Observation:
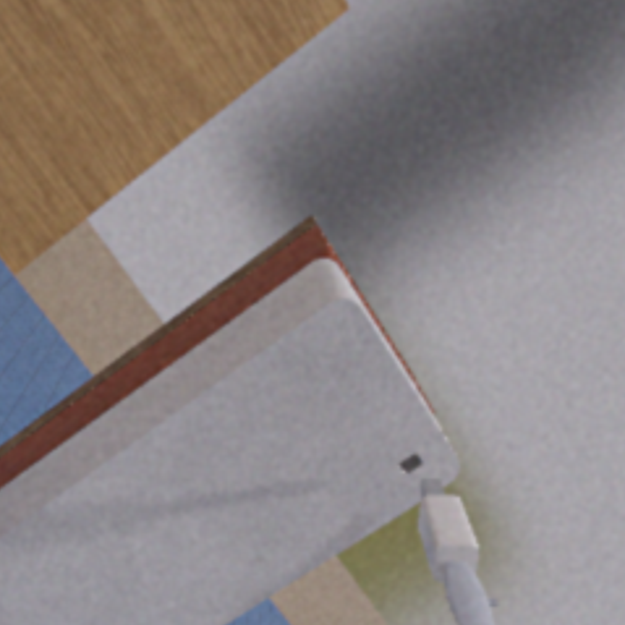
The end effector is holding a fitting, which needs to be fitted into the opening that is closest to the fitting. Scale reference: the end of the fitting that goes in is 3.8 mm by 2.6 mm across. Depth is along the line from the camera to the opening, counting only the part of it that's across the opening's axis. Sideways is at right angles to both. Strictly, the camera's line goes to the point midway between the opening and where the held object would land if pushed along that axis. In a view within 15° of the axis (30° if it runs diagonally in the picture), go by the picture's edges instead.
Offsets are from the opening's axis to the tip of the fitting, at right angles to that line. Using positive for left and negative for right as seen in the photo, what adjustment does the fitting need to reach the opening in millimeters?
+1.6 mm
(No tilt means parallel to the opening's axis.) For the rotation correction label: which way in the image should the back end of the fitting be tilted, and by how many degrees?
Right, 3°
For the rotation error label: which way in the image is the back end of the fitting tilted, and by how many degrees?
Left, 3°
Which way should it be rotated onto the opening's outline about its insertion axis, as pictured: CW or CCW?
CCW
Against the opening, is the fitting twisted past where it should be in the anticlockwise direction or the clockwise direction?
clockwise
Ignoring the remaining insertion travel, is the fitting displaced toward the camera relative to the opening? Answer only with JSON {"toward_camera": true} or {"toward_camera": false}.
{"toward_camera": false}
